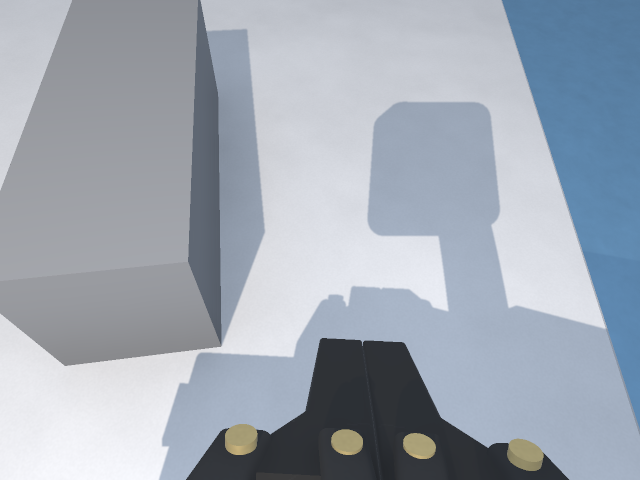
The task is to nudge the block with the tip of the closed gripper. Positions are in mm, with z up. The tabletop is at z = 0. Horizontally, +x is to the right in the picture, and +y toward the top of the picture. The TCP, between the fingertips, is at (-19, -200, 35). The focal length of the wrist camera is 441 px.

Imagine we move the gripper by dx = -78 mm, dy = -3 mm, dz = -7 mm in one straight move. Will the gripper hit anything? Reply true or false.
false
